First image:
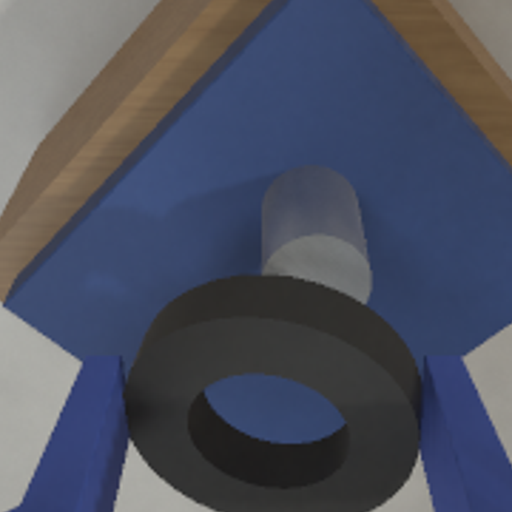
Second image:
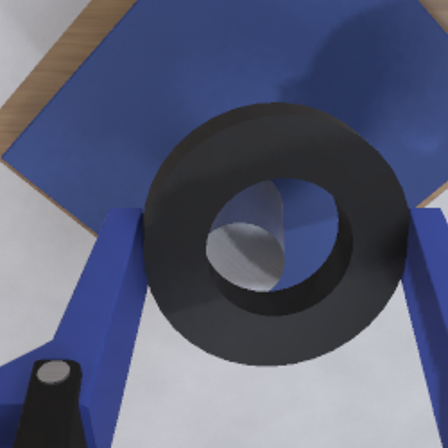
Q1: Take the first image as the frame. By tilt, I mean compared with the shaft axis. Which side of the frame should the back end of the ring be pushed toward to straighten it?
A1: Right
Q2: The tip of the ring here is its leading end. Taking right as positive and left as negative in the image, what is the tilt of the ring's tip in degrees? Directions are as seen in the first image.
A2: 10°
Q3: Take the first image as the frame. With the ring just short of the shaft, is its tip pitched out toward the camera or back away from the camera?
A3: Out toward the camera
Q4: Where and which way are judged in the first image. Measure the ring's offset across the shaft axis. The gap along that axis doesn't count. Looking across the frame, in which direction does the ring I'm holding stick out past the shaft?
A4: To the left.
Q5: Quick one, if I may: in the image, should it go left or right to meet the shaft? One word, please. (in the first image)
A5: right
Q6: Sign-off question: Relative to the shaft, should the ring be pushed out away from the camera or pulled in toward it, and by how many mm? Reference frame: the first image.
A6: In toward the camera, 15 mm
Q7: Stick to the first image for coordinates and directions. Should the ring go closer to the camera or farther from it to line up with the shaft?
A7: Closer
